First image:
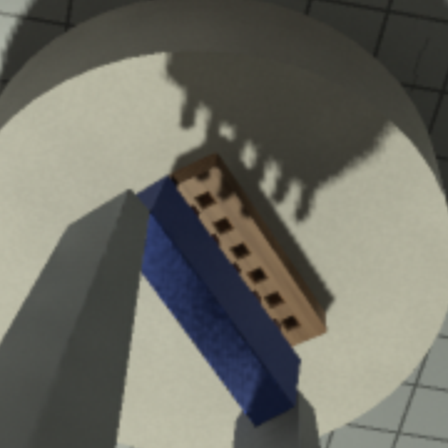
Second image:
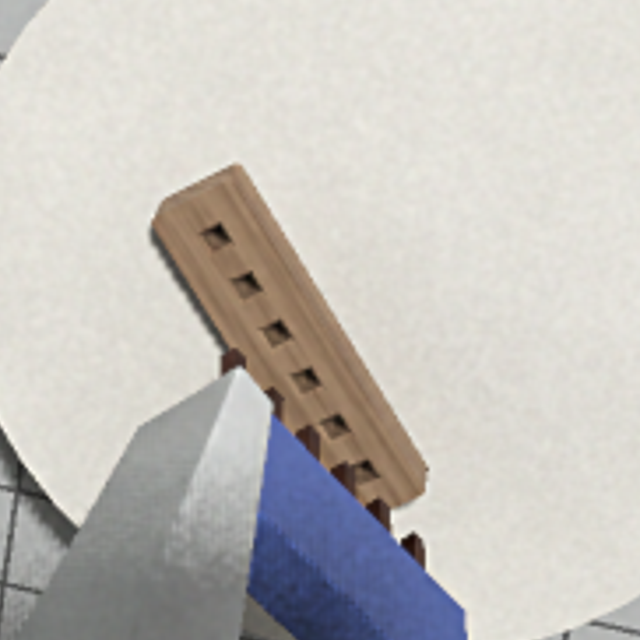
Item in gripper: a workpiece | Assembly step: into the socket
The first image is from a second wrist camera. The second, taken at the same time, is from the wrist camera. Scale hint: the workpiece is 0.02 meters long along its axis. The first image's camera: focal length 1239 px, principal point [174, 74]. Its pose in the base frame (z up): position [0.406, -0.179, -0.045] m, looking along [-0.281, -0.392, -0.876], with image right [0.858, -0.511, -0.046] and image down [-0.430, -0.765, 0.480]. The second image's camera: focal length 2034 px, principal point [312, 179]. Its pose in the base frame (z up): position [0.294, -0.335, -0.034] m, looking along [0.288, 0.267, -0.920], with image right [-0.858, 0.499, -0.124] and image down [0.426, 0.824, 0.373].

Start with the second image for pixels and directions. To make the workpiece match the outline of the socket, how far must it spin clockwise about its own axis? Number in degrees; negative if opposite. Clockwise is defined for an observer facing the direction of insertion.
5.8

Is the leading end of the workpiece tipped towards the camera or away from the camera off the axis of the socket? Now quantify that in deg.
towards, 9.8°

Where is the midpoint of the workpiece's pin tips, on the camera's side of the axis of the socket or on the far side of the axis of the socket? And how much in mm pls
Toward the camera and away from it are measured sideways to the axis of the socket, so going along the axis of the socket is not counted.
far side, 5 mm

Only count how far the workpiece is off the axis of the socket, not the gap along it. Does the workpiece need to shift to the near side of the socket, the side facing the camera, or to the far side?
near

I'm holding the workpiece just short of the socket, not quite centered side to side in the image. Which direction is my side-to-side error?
Rightward.

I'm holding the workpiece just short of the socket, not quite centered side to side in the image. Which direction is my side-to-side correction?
Leftward.

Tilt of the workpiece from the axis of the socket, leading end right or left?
left
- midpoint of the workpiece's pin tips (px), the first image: [223, 254]
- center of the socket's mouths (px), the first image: [249, 263]
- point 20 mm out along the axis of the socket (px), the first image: [250, 356]
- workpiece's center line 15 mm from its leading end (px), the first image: [209, 304]
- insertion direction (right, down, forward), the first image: [0.05, -0.48, 0.88]
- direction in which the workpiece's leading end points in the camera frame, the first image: [0.16, -0.29, 0.94]
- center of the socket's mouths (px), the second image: [290, 359]
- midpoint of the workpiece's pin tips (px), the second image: [325, 451]
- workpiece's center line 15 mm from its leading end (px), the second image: [325, 578]
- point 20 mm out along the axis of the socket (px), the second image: [256, 476]
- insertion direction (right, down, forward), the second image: [0.12, -0.37, 0.92]
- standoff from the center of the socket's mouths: 5 mm
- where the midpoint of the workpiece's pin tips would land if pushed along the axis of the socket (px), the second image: [333, 420]
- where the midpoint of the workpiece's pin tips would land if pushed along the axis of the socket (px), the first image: [224, 230]

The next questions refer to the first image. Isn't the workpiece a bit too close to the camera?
Yes

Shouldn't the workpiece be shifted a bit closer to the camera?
No
